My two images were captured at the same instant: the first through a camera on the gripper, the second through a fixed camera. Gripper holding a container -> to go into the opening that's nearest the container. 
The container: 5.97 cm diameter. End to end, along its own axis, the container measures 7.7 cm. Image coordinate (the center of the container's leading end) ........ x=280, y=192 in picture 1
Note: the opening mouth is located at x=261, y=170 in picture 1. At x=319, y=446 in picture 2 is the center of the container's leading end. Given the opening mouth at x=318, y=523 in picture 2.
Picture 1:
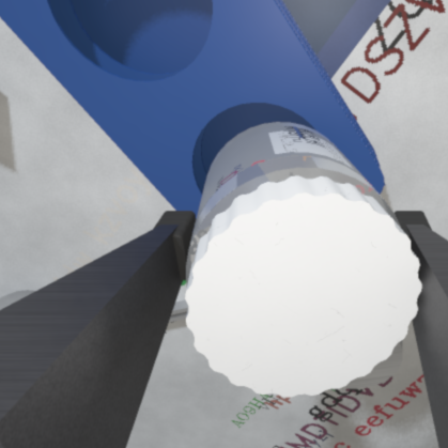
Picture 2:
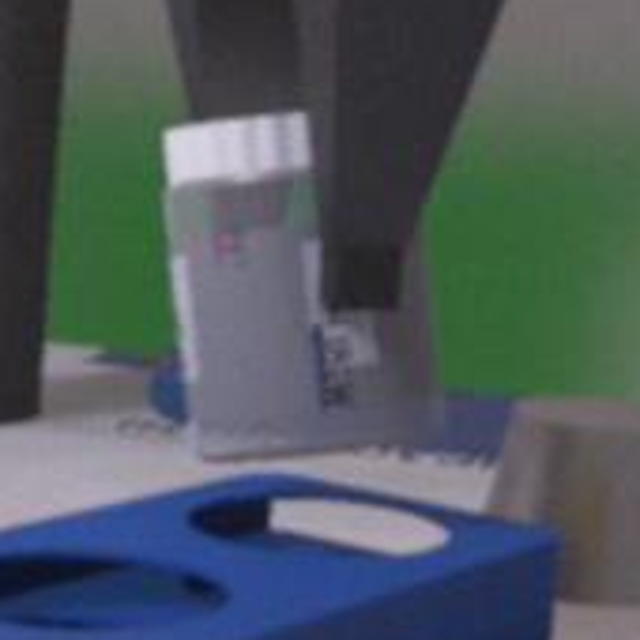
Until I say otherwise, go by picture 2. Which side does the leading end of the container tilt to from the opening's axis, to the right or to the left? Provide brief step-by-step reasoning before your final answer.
Leading end at x=319, y=446
50 mm back along its center line: x=297, y=235
If it were straight, that would be at x=334, y=236
The difference has a component of 37.2 px to the left
At about 4.28 px/mm, that's 37.2 / 4.28 = 8.7 mm
Its back end leans asin(8.7 / 50) = 10° that way, so its leading end points to the right
Answer: right

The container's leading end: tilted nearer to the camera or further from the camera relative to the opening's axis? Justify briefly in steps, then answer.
If it were straight, the container would be seen about 79° from end-on
It's seen about 86° from end-on
Its back end leans 86 - 79 = 7° further from the camera, so its leading end points nearer to the camera
Answer: nearer

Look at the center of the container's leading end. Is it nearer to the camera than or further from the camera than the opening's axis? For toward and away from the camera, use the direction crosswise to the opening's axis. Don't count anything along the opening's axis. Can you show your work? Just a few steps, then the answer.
Picture 2: leading end at x=319, y=446, opening at x=318, y=523
Picture 1: leading end at x=280, y=192, opening at x=261, y=170
Let g be the gap along the axis, d the offset away from picture 2's camera, and s the offset to the right in picture 2
s ≈ -1.0 mm
In picture 2 it looks 18.2 mm out along the axis: 0.97 g + 0.23 d = 18.2
In picture 1 it looks 9.9 mm across the axis (right is positive): 1.0 d - 0.07 s = 9.9
Solving: g = 16.4 mm, d = 9.8 mm
Answer: further
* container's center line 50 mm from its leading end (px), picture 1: x=295, y=250
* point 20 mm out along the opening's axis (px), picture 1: x=255, y=190
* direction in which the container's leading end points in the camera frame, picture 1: [-0.18, -0.33, 0.93]
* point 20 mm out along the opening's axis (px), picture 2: x=324, y=439
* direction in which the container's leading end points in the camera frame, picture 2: [0.10, 0.99, 0.01]
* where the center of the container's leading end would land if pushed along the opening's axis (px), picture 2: x=314, y=513
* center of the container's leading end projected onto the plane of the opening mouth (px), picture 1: x=283, y=176
